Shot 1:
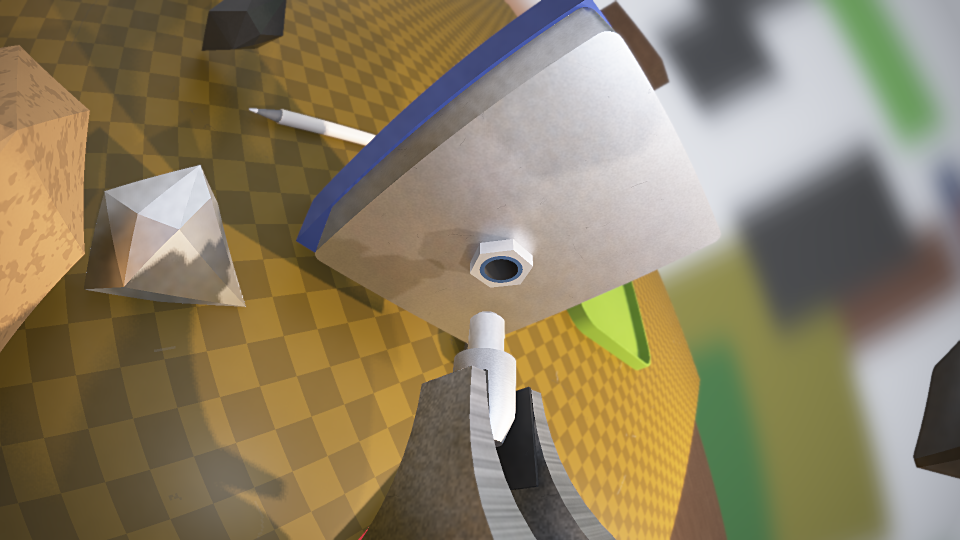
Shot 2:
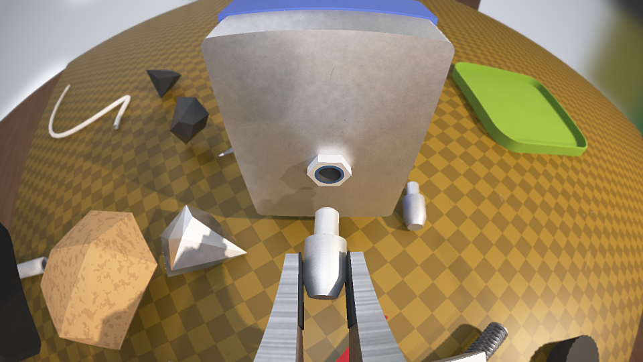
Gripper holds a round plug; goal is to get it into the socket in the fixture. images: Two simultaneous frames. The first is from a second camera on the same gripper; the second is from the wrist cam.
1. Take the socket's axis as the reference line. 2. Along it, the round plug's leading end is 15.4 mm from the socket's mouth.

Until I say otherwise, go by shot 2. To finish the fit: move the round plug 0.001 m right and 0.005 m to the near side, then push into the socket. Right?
Not yet. Swing the round plug's tail end 2 degrees right, pivoting on its tip. Then make that move, and push it straight in.
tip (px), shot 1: (487, 317)
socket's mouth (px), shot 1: (501, 269)
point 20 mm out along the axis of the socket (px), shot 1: (502, 327)
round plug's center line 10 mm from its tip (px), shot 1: (485, 348)
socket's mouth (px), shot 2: (329, 174)
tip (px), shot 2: (327, 211)
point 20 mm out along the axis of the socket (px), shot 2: (329, 215)
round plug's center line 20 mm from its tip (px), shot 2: (325, 256)
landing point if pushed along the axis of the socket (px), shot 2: (327, 181)
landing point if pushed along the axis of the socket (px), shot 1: (487, 274)
